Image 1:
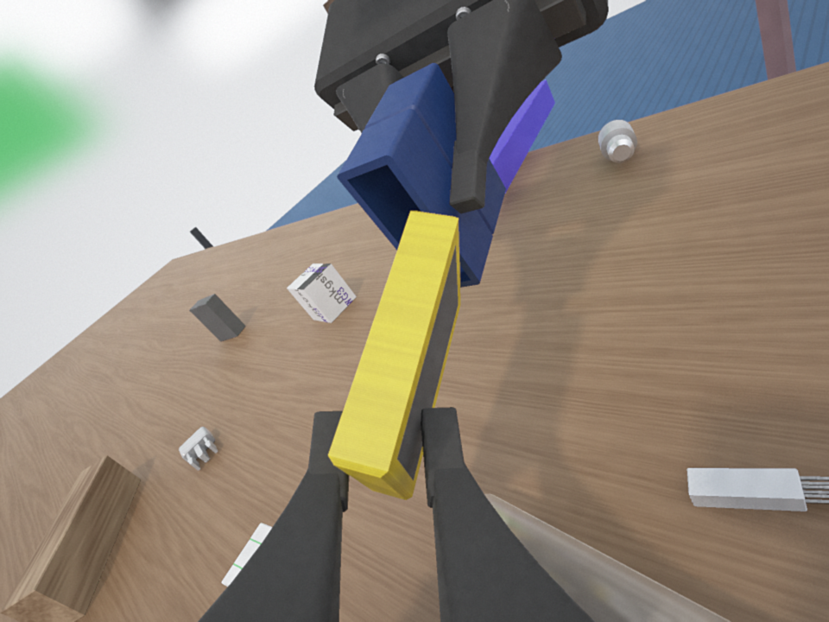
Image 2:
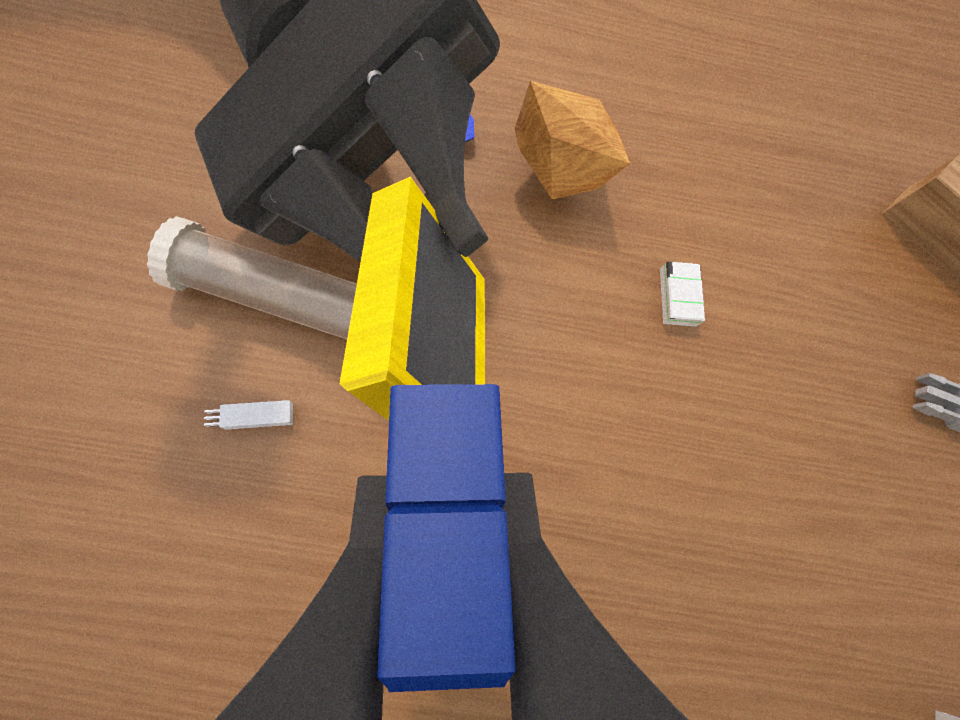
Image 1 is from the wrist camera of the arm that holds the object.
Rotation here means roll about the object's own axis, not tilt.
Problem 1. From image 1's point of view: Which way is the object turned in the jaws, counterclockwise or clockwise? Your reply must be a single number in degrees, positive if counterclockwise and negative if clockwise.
+9
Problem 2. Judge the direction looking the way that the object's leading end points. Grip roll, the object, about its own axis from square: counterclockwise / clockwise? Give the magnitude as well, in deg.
9° counterclockwise
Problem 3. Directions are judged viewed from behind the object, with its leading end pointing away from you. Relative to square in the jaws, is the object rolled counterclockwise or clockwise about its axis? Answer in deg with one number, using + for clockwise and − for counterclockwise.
-9
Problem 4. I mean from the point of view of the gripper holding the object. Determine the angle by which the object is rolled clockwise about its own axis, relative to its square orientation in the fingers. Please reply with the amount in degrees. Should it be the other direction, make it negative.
-9
